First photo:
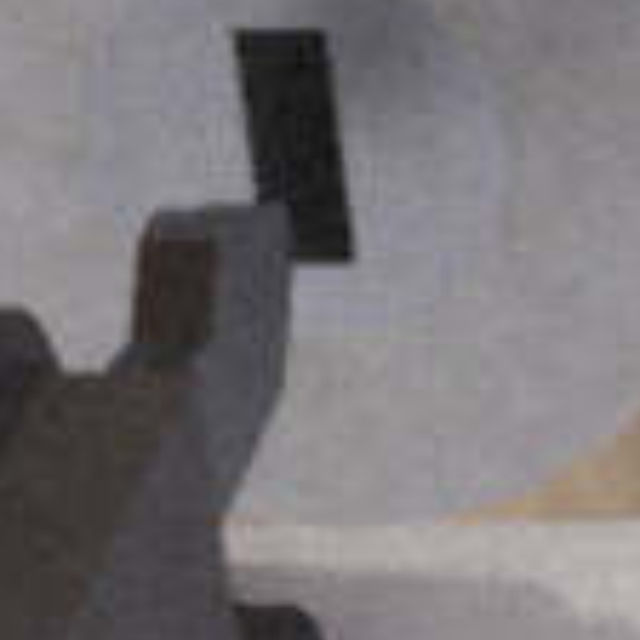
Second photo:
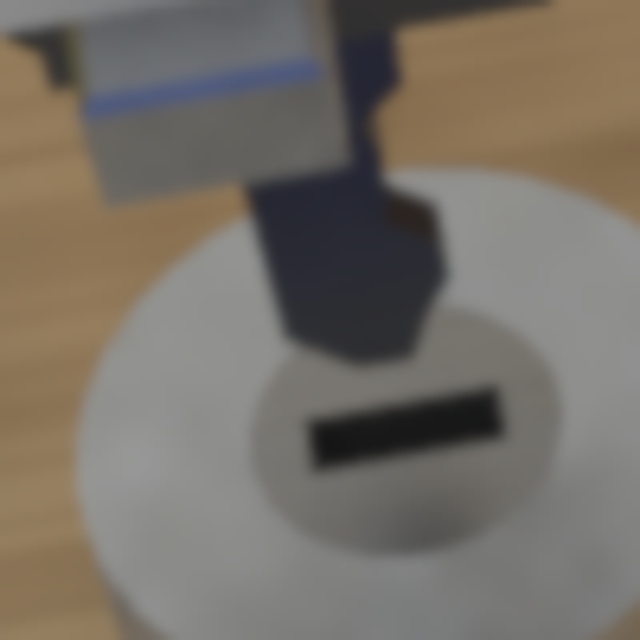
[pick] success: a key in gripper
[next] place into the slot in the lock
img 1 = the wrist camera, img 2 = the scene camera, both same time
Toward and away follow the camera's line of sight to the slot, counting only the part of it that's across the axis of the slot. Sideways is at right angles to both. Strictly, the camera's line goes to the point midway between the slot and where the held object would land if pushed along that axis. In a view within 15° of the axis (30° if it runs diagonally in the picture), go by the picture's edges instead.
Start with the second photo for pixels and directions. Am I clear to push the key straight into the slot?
Yes. It's lined up and straight, so slide it straight in.

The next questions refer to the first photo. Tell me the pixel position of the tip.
(251,236)

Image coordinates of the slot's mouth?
(295,147)

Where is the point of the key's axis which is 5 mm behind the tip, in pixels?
(214,309)

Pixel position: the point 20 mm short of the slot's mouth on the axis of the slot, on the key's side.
(145,446)

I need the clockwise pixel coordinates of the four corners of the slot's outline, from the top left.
(230,27), (326,27), (358,264), (265,265)

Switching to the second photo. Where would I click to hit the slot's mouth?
(405,429)

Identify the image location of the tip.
(383,342)

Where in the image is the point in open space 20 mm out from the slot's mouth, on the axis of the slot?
(333,154)

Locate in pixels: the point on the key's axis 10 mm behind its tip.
(346,204)

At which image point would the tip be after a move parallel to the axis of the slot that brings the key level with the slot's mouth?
(405,429)

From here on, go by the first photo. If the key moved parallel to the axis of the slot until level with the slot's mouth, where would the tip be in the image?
(295,147)
